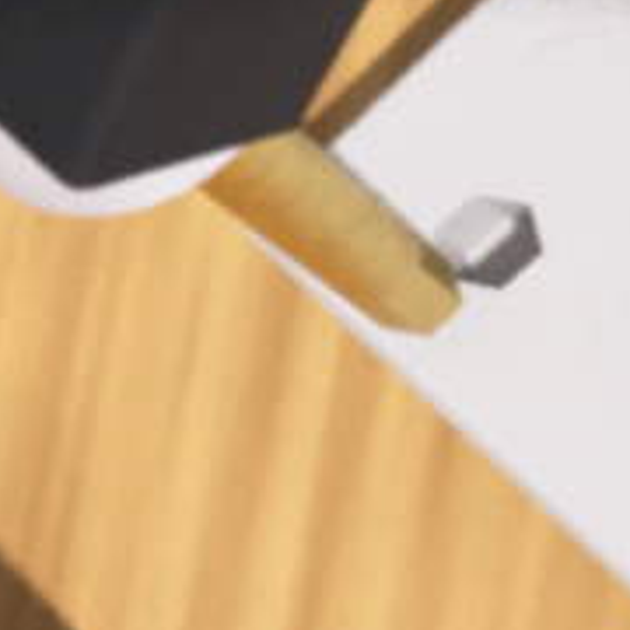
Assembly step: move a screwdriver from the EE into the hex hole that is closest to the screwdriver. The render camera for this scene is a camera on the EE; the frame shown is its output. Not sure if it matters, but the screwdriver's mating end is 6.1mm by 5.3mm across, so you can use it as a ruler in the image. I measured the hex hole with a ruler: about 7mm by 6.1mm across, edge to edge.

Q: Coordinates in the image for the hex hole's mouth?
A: (487, 241)

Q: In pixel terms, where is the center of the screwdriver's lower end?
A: (418, 297)

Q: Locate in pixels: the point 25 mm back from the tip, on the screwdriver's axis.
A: (286, 190)

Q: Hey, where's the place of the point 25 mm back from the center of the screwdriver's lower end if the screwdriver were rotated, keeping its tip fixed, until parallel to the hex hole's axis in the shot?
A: (285, 214)

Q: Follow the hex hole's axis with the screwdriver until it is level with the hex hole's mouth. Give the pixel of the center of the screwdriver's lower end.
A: (426, 302)

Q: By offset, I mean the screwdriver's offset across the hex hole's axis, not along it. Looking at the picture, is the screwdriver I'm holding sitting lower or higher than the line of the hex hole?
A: lower

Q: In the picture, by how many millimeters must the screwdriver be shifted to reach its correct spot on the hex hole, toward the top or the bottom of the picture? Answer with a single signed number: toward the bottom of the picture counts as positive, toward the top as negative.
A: -3 mm

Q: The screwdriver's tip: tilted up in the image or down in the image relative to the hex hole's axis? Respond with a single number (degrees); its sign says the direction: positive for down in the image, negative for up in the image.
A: 3

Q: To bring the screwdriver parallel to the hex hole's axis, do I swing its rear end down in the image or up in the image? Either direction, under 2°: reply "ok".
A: down

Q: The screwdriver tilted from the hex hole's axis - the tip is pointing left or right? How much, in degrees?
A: left, 1°

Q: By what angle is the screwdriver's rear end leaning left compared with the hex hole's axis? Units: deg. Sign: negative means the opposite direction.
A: -1

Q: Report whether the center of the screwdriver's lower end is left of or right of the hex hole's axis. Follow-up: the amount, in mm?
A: left, 4 mm

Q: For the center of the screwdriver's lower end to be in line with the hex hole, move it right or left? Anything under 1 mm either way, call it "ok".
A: right
